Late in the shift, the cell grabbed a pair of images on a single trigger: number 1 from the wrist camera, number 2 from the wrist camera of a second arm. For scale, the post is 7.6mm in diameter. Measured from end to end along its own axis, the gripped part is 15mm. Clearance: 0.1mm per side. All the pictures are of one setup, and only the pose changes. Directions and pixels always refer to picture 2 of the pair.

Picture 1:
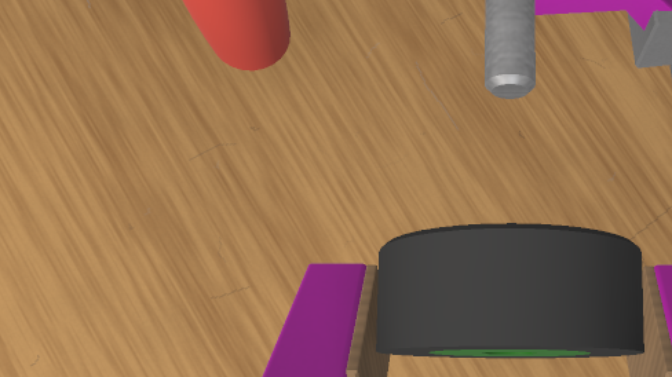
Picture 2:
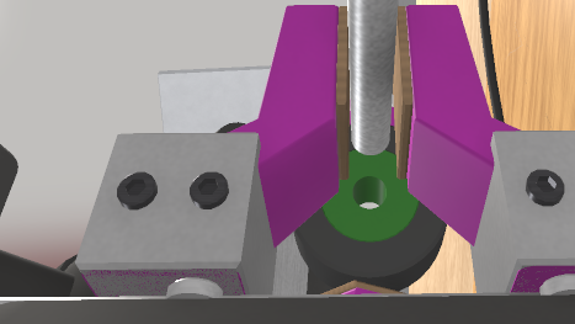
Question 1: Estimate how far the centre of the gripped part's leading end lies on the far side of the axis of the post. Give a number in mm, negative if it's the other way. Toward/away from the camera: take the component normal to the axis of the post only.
0.0
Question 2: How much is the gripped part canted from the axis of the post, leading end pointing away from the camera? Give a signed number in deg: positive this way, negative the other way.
0

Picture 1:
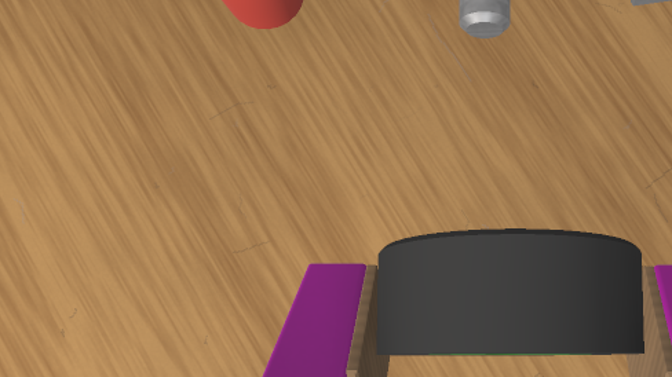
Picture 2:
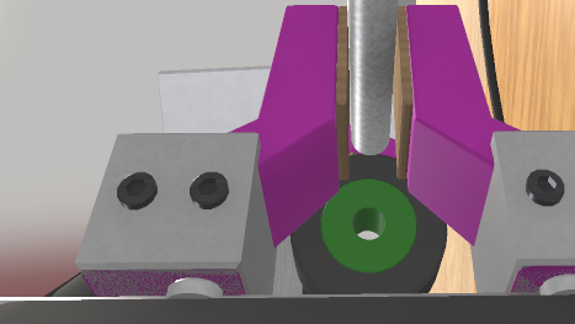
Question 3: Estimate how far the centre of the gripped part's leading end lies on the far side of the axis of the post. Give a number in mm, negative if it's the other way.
-3.6
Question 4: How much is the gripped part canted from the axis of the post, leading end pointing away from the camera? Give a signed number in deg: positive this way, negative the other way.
0

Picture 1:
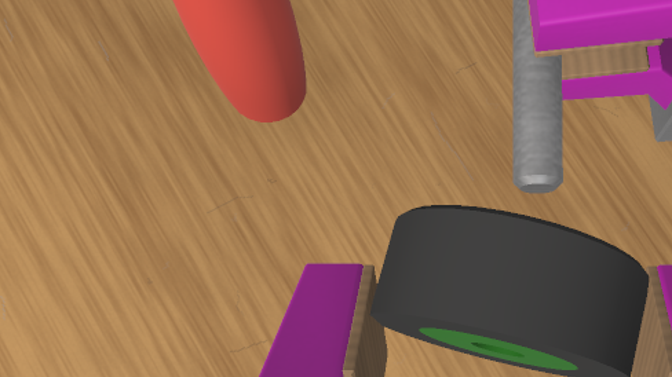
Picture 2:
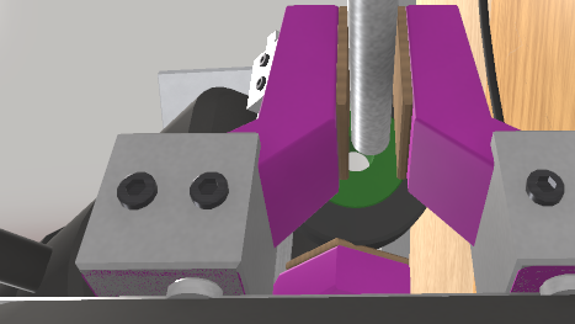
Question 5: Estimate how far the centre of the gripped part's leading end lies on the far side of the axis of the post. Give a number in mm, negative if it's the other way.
2.6
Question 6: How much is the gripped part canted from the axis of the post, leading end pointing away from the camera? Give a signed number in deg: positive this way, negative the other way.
-13

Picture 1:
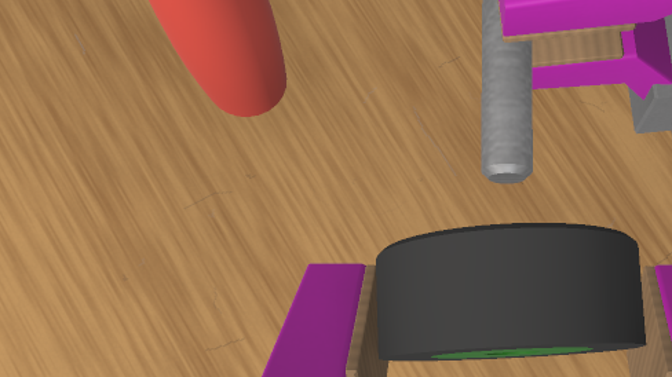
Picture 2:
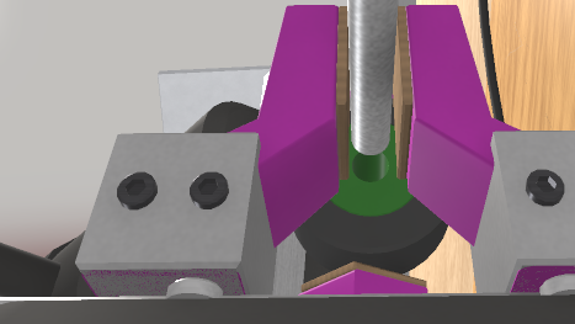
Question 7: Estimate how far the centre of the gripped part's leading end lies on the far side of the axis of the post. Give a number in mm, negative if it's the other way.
0.0
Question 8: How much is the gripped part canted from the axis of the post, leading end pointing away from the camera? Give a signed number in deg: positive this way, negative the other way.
3
